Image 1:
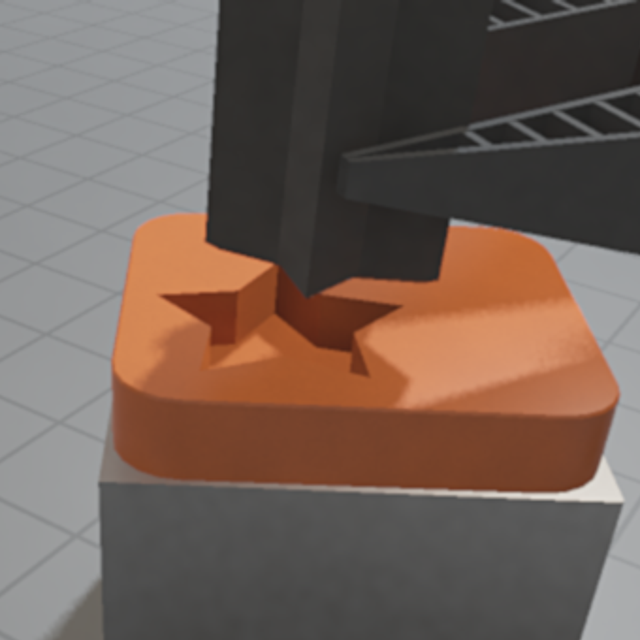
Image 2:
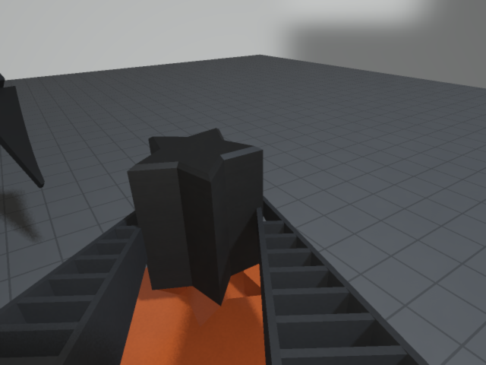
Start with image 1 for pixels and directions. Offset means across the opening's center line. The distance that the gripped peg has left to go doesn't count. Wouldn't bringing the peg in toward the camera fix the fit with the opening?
Yes

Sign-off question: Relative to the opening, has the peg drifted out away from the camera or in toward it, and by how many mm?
Out away from the camera, 2.4 mm

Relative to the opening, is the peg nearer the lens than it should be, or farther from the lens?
Farther

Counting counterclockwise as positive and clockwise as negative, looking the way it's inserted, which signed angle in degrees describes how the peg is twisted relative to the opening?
23°

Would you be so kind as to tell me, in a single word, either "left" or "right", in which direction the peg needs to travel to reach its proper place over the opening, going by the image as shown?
left

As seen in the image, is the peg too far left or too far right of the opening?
Too far right
